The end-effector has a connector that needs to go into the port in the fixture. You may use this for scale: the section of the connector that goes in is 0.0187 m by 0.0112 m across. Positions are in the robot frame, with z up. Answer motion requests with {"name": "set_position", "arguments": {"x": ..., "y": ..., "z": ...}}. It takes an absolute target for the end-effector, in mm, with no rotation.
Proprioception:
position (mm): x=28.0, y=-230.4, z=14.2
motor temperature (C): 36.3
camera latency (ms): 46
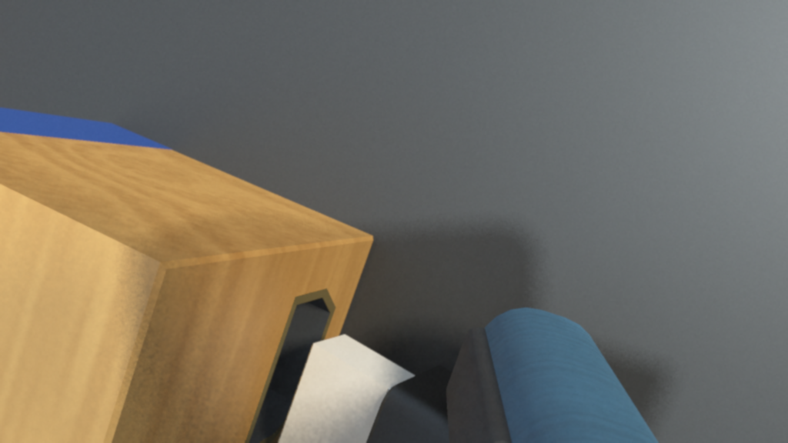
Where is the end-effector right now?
x=28.0, y=-230.4, z=14.2
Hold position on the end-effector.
{"name": "set_position", "arguments": {"x": 28.0, "y": -230.4, "z": 14.2}}
